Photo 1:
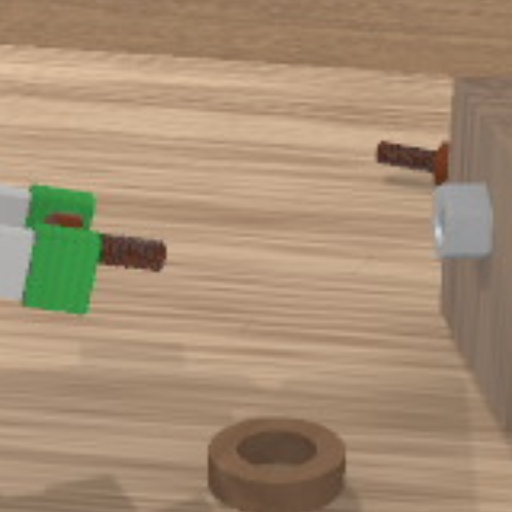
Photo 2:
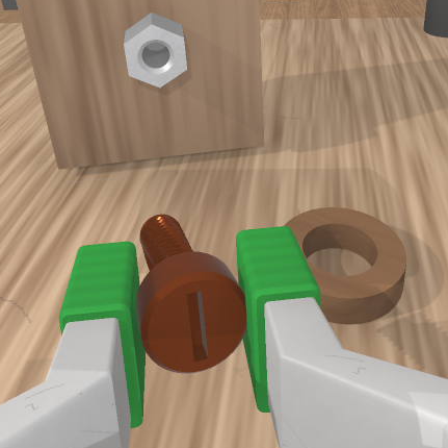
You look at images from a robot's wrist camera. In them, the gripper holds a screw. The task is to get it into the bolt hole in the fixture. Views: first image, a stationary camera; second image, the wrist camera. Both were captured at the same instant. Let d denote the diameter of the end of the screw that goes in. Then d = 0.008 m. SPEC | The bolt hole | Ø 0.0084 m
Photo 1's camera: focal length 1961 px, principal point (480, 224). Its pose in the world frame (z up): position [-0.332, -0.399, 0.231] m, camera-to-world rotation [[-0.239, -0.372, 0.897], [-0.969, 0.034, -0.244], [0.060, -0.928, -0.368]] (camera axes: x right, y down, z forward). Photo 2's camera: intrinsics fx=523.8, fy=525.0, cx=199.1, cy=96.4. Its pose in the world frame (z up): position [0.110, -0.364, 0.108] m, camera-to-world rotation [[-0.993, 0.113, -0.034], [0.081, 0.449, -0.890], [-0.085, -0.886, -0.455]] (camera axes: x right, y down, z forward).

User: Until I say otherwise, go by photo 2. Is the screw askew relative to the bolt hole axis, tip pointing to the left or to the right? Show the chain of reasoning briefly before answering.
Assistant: Tip at (160, 233)
20 mm back along its center line: (183, 291)
If it were straight, that would be at (162, 322)
The difference has a component of 21.8 px to the right
At about 6.62 px/mm, that's 21.8 / 6.62 = 3.3 mm
Its rear end leans asin(3.3 / 20) = 9° that way, so its tip points to the left
Answer: Left
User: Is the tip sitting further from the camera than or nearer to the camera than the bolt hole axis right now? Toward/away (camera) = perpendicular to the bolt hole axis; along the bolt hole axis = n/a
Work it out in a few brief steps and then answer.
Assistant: Photo 2: tip at (160, 233), bolt hole at (156, 57)
Photo 1: tip at (160, 256), bolt hole at (439, 222)
Let g be the gap along the axis, d the offset away from photo 2's camera, and s the offset to the right in photo 2
s ≈ 0.2 mm
In photo 2 it looks 32.7 mm out along the axis: 0.38 g + 0.92 d = 32.7
In photo 1 it looks 68.8 mm out along the axis: 0.97 g + 0.11 d - 0.2 s = 68.8
Solving: g = 70.2 mm, d = 6.5 mm
Answer: Further
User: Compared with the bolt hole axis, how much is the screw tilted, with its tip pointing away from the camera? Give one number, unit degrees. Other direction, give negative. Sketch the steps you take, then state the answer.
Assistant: Tip at (160, 233)
20 mm back along its center line: (183, 291)
If it were straight, that would be at (162, 322)
The difference has a component of 24.9 px nearer to the camera
At about 4.72 px/mm, that's 24.9 / 4.72 = 5.3 mm
Its rear end leans asin(5.3 / 20) = 15° that way, so its tip points further from the camera
Answer: 15
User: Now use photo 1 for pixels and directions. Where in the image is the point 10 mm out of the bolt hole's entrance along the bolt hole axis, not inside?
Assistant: (400, 224)
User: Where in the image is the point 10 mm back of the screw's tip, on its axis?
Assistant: (122, 251)
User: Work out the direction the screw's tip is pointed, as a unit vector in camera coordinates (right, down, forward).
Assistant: [0.86, 0.12, 0.49]
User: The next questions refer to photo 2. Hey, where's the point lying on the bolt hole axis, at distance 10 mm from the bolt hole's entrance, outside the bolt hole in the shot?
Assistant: (156, 70)
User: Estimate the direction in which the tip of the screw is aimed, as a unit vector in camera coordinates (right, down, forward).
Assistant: [-0.25, -0.19, 0.95]
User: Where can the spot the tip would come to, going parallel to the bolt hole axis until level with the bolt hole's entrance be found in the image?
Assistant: (156, 77)
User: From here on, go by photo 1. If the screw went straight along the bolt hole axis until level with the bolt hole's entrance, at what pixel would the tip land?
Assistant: (437, 245)
